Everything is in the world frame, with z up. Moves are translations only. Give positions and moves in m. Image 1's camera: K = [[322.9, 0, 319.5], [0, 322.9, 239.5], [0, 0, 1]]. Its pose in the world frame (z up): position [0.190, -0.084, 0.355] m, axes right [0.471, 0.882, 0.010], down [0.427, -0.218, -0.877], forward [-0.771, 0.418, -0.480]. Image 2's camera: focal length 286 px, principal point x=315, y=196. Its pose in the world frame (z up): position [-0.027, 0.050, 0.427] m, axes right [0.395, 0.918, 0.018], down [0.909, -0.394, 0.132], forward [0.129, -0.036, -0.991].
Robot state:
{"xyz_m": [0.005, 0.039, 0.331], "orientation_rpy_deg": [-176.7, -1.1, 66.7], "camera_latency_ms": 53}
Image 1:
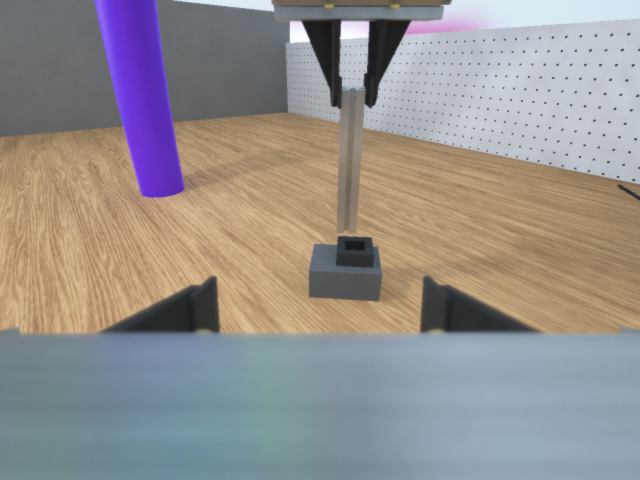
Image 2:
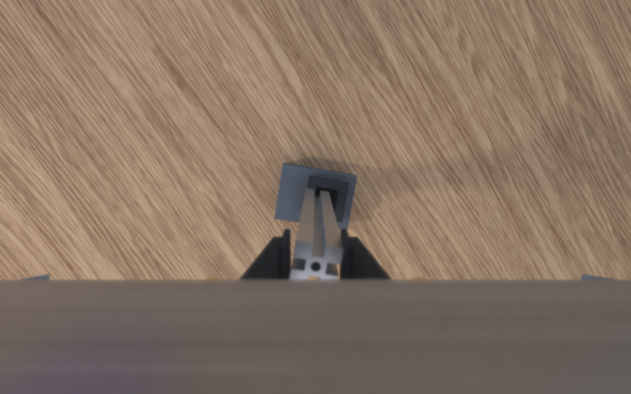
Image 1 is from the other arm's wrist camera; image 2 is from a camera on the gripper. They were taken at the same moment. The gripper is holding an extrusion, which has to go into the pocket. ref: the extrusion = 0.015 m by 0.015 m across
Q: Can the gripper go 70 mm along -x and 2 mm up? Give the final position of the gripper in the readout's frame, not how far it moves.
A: [-0.065, 0.039, 0.333]

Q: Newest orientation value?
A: [-176.7, -1.1, 66.7]
